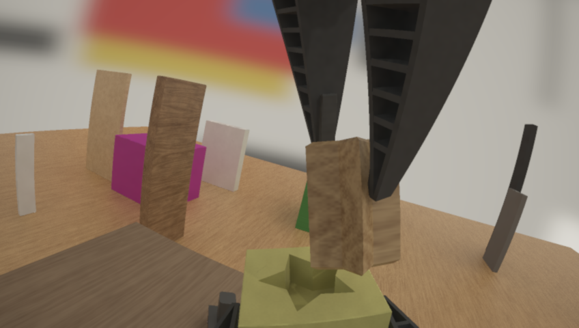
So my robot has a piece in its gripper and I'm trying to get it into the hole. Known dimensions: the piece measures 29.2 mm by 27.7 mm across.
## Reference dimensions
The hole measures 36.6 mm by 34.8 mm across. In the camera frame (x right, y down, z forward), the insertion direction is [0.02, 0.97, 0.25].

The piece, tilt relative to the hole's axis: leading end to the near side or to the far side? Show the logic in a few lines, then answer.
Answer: If it were straight, the piece would be seen about 56° from end-on
It's seen about 72° from end-on
Its back end leans 72 - 56 = 16° to the far side, so its leading end points to the near side
Answer: near side
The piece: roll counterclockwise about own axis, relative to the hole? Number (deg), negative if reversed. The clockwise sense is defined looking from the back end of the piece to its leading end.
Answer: 12
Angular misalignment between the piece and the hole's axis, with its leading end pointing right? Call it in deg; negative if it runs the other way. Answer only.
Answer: 4
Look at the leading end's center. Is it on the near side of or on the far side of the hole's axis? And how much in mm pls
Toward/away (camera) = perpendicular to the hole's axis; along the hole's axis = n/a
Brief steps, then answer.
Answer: Leading end at [354, 263], hole at [308, 277]
Gap along the axis ≈ 12.9 mm
Pushed straight in, it lands at [351, 292]
Its miss has a component of 13.2 px to the near side
Scale that way ≈ 1.66 px/mm
Offset = 13.2 / 1.66 = 8.0 mm
Answer: near side, 8.0 mm
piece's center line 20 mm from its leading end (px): [352, 204]
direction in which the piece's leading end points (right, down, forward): [0.05, 1.00, -0.05]
